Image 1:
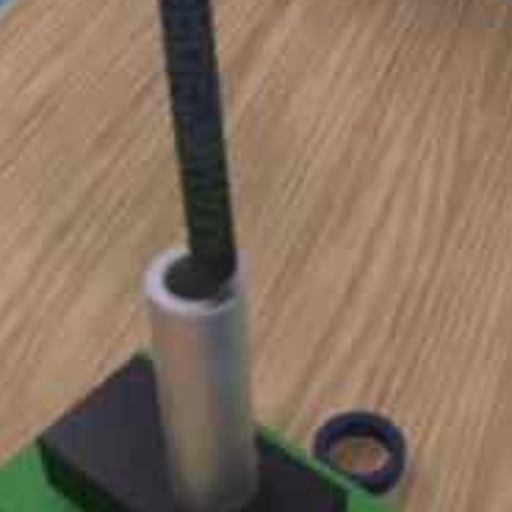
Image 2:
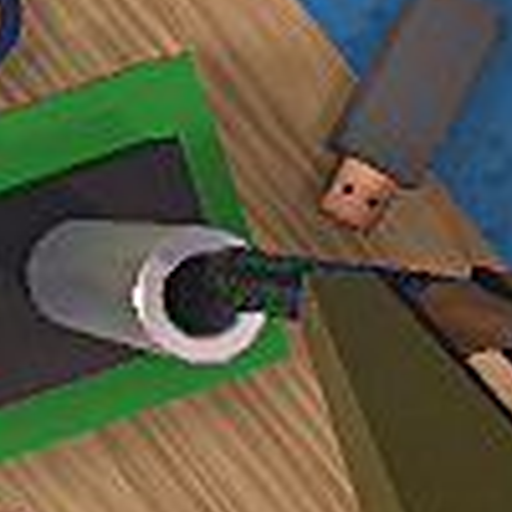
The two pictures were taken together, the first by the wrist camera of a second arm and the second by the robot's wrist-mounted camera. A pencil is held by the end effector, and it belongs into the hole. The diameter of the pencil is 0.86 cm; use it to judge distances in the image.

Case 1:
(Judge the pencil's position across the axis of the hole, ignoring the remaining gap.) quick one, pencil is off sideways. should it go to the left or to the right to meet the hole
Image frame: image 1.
to the left
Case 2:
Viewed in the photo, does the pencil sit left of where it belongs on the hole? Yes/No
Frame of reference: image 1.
No
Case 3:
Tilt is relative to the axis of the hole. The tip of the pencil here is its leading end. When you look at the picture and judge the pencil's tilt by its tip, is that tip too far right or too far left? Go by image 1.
The tip is too far right.
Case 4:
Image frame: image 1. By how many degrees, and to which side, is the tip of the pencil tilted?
2° to the right
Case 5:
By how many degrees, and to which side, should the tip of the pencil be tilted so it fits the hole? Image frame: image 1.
2° to the left
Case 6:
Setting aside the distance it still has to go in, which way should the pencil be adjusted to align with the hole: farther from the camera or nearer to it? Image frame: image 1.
Farther
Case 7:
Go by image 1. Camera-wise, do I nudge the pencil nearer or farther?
farther
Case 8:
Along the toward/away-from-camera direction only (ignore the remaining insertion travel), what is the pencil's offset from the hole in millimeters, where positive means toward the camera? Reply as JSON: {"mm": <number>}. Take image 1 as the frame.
{"mm": 1.7}
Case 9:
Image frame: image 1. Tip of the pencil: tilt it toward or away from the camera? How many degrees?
Away, 4°
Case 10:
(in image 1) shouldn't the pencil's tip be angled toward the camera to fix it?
no
